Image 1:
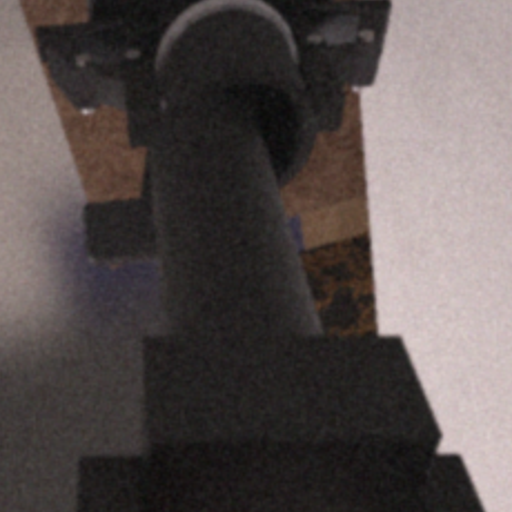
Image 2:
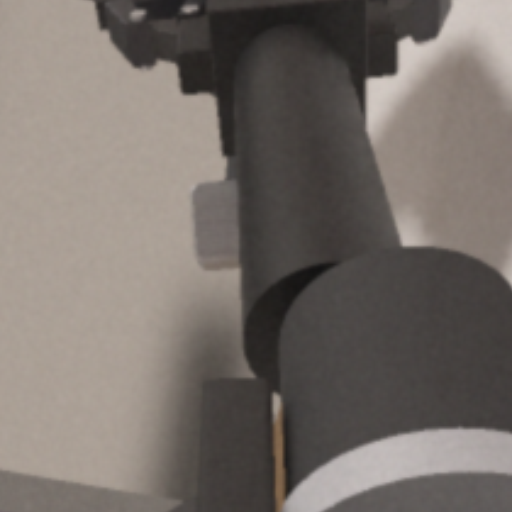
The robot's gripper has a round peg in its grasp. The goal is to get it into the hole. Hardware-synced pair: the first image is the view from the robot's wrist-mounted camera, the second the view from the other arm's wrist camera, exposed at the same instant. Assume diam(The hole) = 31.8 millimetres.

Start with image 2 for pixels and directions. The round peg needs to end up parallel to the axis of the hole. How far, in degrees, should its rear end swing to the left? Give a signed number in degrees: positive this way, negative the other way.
-2

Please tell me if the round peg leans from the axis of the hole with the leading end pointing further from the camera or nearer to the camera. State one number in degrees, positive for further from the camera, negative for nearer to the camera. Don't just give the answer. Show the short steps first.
Leading end at (333, 338)
50 mm back along its center line: (308, 189)
If it were straight, that would be at (316, 169)
The difference has a component of 18.5 px further from the camera
At about 4.19 px/mm, that's 18.5 / 4.19 = 4.4 mm
Its rear end leans asin(4.4 / 50) = 5° that way, so its leading end points nearer to the camera
Final answer: -5

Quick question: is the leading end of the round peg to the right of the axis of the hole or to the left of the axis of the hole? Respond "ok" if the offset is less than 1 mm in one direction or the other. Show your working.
Leading end at (333, 338), hole at (400, 343)
Gap along the axis ≈ 1.5 mm
Pushed straight in, it lands at (334, 345)
Its miss has a component of 66.0 px to the left
Scale that way ≈ 6.38 px/mm
Offset = 66.0 / 6.38 = 10.3 mm
Final answer: Left
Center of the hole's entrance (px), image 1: (243, 140)
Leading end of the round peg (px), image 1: (205, 145)
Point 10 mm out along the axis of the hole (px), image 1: (249, 161)
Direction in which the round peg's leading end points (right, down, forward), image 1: [-0.01, -0.68, 0.73]
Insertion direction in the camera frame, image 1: [-0.04, -0.75, 0.66]
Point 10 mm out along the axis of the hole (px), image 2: (393, 302)
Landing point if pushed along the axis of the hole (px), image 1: (204, 142)

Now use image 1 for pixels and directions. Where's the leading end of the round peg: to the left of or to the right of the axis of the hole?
Left
